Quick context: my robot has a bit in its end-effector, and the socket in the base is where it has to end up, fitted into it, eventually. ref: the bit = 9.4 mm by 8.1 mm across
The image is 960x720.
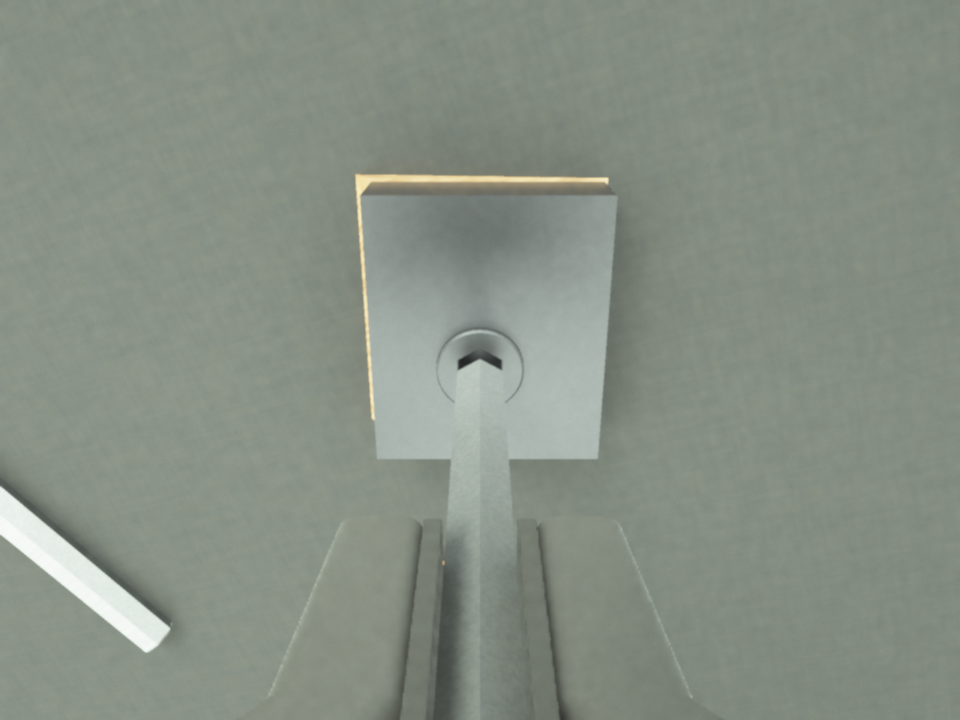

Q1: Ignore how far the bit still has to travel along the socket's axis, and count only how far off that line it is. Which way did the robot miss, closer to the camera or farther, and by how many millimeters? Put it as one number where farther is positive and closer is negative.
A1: -0.9 mm
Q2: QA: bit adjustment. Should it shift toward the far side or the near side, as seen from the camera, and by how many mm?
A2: Far side, 0.9 mm
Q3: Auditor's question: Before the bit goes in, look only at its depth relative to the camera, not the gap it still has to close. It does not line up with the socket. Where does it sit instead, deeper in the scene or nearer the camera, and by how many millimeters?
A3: Nearer the camera, 0.9 mm
